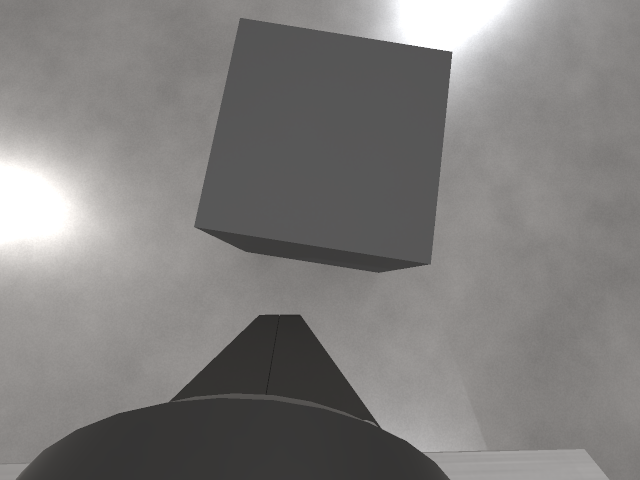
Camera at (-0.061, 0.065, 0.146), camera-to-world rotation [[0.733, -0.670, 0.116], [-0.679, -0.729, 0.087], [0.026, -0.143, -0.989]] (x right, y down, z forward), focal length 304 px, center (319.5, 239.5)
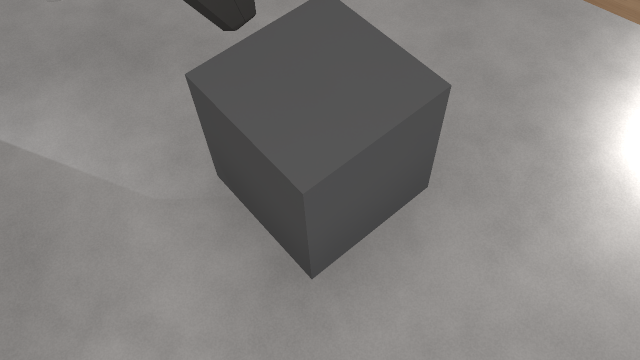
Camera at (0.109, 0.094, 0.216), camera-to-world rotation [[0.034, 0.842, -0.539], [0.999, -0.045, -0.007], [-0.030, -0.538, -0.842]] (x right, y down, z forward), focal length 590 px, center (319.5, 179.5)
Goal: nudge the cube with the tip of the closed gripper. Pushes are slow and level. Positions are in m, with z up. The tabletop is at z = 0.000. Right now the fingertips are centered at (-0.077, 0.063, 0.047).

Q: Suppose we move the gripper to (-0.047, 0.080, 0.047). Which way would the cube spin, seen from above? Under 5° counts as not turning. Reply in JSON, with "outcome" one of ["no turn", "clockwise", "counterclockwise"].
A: {"outcome": "no turn"}

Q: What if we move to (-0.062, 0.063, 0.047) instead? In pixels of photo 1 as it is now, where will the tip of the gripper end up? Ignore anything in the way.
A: (315, 292)

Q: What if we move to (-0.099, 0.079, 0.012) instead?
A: (223, 320)

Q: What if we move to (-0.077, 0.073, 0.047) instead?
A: (259, 300)

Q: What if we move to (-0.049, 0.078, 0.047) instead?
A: (312, 230)

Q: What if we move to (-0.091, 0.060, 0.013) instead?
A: (268, 342)

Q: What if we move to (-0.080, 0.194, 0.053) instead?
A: (7, 35)

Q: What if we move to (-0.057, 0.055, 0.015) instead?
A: (334, 295)
